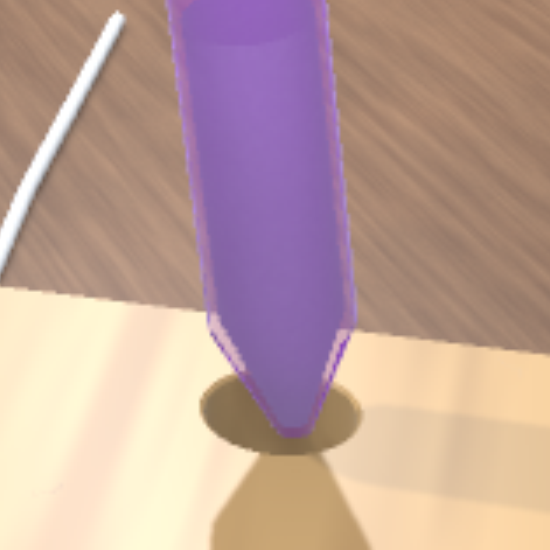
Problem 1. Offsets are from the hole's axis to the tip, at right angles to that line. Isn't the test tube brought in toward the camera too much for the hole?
Yes

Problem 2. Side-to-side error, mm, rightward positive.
1.1 mm

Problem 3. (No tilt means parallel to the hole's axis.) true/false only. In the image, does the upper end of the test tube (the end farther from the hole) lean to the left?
true

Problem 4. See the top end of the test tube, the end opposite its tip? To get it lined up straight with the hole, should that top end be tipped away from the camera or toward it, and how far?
Away from the camera, 4 degrees.

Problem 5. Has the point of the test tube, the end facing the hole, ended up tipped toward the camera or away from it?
Away from it
